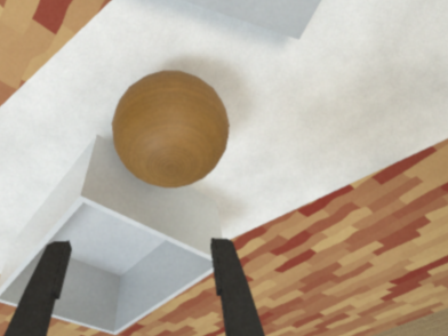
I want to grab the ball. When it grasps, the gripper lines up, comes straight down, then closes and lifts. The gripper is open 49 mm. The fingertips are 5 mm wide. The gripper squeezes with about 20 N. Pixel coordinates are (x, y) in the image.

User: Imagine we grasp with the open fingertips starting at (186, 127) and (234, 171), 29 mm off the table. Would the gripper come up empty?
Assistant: Yes.
